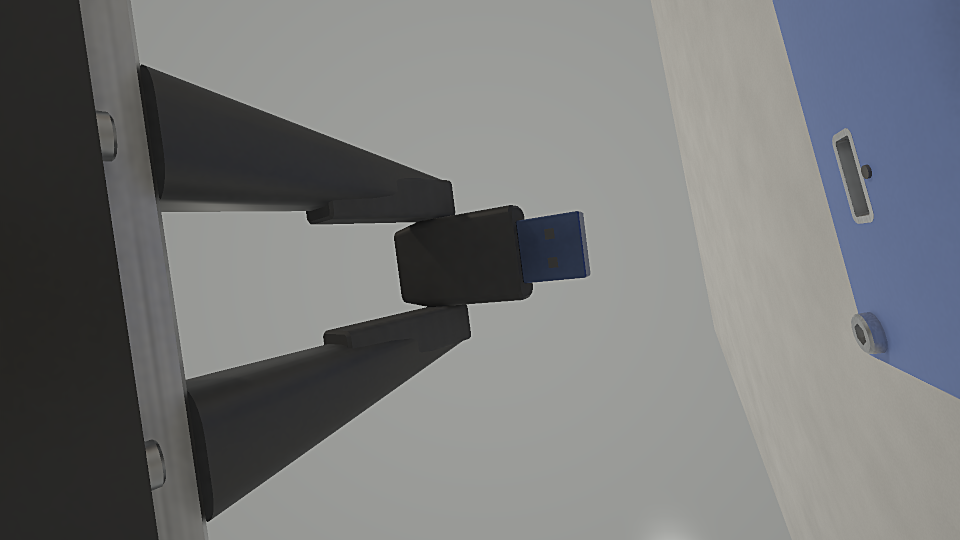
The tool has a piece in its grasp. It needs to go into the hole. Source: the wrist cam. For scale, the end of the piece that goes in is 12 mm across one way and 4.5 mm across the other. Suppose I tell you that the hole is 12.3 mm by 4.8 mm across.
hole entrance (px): (852, 177)
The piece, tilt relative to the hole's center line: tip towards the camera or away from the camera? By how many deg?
towards, 3.1 degrees
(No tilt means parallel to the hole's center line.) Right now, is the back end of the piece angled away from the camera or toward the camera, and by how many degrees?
Away from the camera, 3.1 degrees
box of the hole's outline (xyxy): [835, 134, 870, 217]
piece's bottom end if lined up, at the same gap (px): (587, 243)
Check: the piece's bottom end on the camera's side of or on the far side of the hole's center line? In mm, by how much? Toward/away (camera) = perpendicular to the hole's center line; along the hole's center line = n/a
camera's side, 2.9 mm
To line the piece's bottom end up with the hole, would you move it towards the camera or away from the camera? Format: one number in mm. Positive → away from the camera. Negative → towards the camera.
2.9
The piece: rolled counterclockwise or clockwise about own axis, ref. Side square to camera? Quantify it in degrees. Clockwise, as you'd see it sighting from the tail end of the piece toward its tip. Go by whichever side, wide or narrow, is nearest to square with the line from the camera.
0.0 degrees
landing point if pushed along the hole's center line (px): (861, 174)
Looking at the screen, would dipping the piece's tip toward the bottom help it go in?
No
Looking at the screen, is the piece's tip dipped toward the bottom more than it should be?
Yes
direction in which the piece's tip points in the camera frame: [0.90, -0.10, -0.42]
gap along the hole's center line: 40.8 mm
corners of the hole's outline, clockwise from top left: (835, 142), (848, 134), (870, 214), (856, 217)
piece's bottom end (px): (584, 243)
